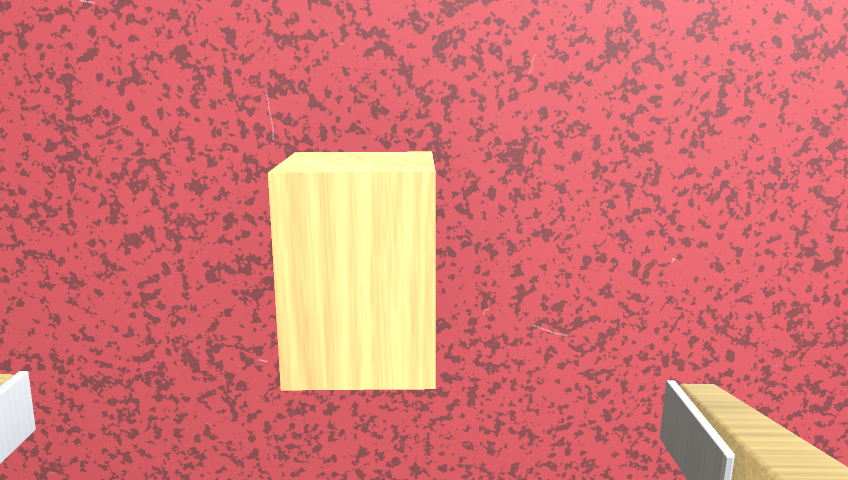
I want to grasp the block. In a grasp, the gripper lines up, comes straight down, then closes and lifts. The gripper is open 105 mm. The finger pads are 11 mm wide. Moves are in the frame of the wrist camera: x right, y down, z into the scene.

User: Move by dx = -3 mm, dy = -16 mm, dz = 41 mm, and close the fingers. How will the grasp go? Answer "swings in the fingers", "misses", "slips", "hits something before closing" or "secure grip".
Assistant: misses

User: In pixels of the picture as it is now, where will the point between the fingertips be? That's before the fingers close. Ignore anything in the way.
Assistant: (357, 289)

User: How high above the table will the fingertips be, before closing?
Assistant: 48 mm

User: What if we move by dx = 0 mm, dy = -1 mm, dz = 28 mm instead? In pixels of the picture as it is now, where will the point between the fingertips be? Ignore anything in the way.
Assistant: (364, 369)

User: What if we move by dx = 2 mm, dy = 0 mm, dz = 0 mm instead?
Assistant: (363, 404)
